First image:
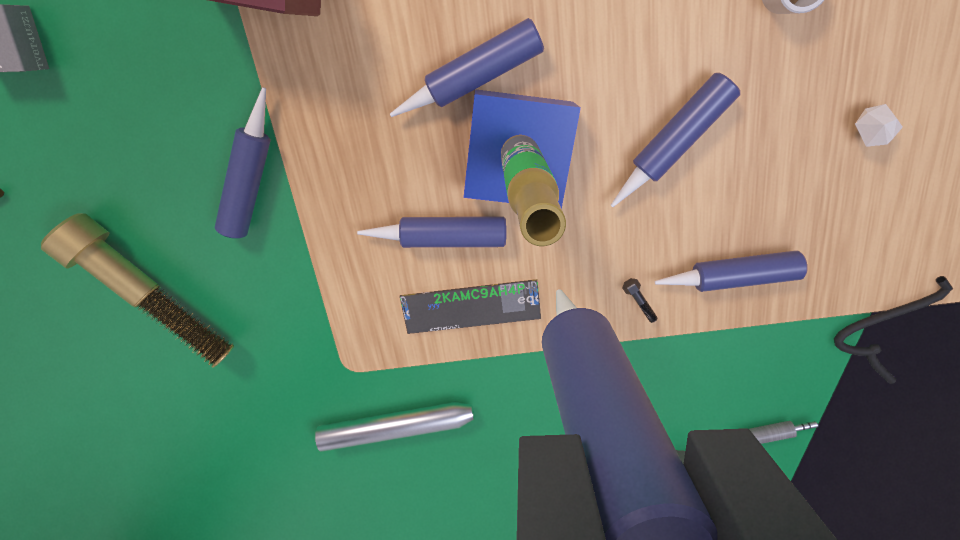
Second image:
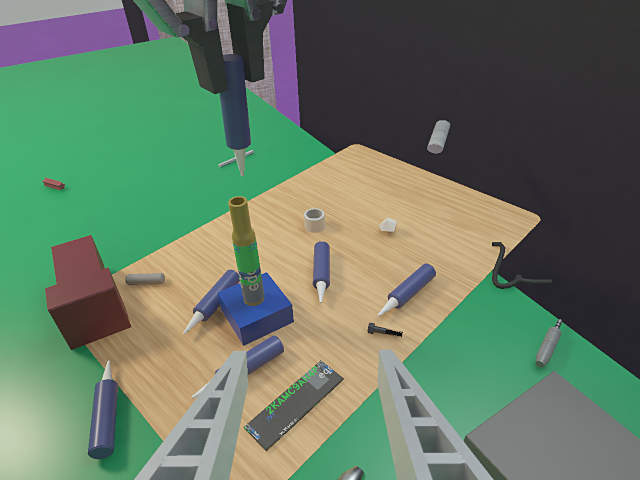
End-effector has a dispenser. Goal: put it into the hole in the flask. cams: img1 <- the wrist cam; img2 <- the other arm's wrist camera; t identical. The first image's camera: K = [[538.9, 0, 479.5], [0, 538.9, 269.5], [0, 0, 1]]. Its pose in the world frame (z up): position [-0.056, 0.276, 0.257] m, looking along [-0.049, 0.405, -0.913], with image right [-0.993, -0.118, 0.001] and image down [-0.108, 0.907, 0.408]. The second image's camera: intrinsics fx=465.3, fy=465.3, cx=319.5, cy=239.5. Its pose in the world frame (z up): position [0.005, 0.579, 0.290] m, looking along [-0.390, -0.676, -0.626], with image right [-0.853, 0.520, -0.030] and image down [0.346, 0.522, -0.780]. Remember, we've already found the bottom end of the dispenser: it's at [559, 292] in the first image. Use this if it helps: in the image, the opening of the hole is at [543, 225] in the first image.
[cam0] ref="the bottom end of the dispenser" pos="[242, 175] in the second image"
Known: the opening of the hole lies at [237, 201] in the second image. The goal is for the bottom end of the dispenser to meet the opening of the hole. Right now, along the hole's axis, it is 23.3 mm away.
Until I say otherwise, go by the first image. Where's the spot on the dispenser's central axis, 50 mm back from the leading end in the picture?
[612, 430]
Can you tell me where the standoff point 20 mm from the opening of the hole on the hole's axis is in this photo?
[552, 252]
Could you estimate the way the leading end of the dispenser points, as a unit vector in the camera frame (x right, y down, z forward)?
[-0.04, -0.41, 0.91]
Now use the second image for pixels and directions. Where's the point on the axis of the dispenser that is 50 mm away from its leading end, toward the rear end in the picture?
[233, 98]
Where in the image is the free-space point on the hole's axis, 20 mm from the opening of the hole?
[233, 175]
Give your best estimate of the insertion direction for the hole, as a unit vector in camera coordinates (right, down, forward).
[0.03, 0.78, 0.63]
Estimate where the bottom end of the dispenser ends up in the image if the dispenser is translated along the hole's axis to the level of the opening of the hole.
[247, 206]
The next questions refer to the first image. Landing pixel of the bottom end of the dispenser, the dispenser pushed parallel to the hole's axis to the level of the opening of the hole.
[548, 256]
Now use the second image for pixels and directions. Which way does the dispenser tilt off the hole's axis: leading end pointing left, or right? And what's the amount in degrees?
Left, 1.9°
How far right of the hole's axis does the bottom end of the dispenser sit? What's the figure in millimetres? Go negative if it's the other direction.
6
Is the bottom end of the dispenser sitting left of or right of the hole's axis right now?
Right
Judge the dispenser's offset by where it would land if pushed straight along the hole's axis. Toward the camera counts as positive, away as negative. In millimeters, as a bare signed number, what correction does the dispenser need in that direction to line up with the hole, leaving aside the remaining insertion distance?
-8
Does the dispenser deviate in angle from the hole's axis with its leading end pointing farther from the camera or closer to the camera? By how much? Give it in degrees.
Closer, 0.9°
